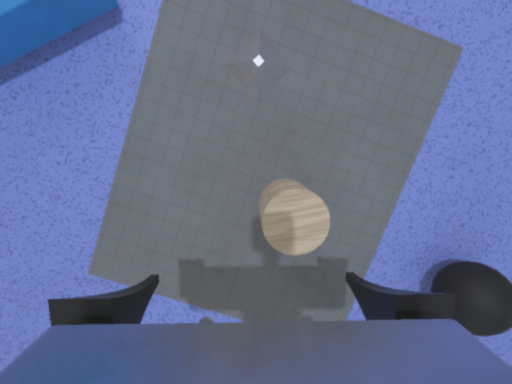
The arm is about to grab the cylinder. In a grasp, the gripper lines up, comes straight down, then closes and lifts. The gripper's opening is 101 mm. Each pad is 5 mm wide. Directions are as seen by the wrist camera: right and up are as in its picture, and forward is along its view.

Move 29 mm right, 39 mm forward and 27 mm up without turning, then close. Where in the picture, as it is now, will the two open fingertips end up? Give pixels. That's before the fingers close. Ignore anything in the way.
(222, 219) and (370, 219)

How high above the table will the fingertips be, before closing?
57 mm

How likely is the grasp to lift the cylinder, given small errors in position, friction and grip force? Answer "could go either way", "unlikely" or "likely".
could go either way
